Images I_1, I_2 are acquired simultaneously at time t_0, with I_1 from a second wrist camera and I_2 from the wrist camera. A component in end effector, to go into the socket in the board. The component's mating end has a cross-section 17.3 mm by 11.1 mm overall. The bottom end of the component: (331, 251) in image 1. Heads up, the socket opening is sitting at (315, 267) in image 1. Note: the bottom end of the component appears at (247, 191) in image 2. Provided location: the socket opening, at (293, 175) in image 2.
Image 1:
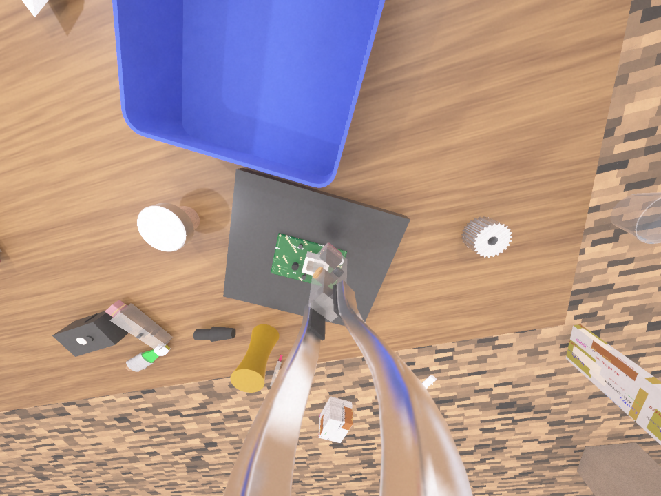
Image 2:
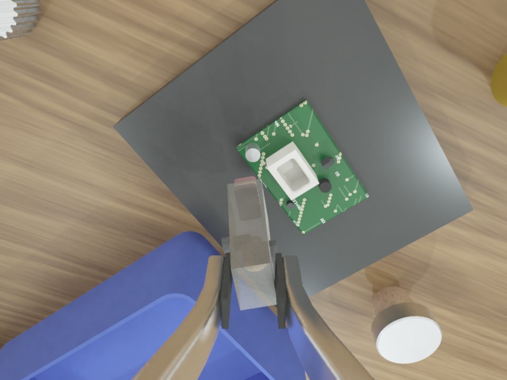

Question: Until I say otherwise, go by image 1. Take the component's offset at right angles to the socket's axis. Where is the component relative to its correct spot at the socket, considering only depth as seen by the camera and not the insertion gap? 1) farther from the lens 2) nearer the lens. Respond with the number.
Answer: 2
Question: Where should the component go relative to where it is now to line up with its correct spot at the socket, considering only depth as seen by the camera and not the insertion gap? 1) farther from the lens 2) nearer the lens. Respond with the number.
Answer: 1
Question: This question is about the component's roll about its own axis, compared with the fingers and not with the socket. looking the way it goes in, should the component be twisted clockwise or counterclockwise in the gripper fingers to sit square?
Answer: clockwise
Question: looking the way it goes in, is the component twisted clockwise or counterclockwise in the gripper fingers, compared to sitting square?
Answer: counterclockwise
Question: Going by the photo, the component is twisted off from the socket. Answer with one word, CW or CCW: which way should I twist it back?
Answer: CCW
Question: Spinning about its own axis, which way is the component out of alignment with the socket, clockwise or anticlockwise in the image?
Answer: It's out clockwise.
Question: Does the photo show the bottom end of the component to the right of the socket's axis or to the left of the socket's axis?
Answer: Right
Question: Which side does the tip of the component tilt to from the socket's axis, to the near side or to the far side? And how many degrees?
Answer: 2° to the near side
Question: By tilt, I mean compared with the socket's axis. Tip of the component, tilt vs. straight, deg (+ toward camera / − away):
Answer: 2°
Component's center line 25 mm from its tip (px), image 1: (330, 265)
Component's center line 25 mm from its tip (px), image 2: (249, 214)
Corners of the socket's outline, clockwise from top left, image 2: (275, 169), (293, 157), (310, 182), (293, 193)
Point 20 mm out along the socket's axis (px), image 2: (297, 193)
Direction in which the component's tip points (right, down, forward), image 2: [-0.05, -0.43, 0.90]
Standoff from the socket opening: 6.5 mm
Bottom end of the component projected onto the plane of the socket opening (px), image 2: (247, 186)
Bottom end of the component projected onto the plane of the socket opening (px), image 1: (331, 248)
